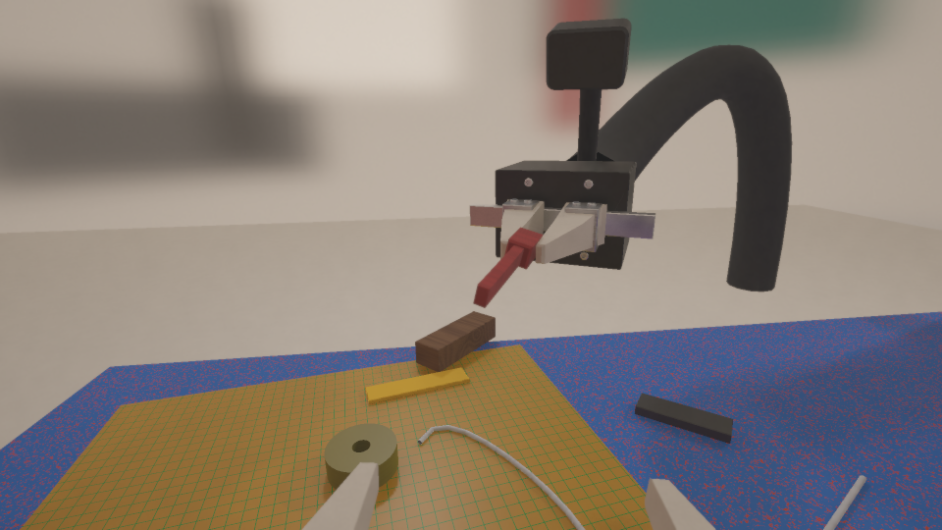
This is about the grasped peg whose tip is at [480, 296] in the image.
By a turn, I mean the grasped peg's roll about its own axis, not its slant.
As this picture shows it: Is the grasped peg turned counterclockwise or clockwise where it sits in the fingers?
clockwise
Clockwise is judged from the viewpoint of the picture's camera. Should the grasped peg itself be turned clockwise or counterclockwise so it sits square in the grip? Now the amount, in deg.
15° counterclockwise
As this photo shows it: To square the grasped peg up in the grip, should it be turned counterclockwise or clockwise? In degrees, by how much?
15° counterclockwise
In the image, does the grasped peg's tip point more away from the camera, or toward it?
toward
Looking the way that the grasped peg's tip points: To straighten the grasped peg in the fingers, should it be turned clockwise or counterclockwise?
clockwise
